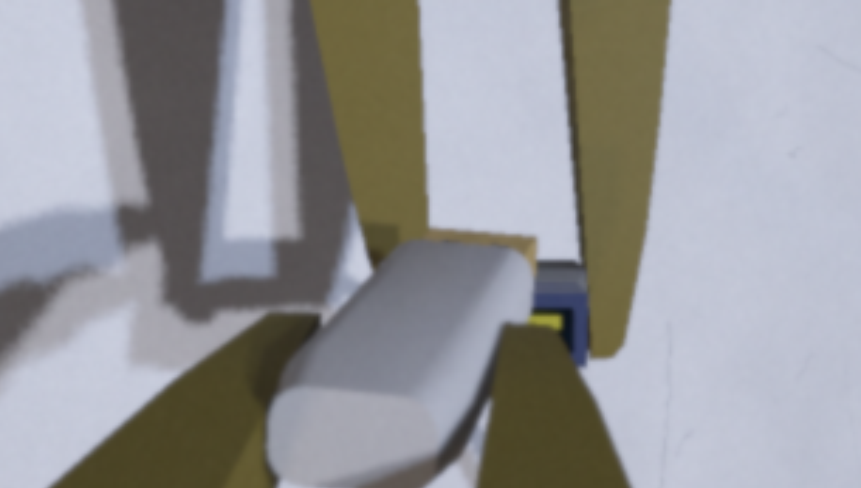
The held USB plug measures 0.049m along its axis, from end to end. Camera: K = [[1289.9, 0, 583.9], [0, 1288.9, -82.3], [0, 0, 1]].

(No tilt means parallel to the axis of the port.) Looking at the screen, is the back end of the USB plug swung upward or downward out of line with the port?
downward
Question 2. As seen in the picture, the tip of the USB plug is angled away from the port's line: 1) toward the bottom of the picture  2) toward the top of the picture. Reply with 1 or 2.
2
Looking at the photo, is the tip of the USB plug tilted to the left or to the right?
To the right.
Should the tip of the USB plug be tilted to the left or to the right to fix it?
The tip should be tilted to the left.
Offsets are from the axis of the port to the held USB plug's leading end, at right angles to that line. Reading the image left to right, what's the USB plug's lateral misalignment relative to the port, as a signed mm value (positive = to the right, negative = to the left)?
-4.7 mm
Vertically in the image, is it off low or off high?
High
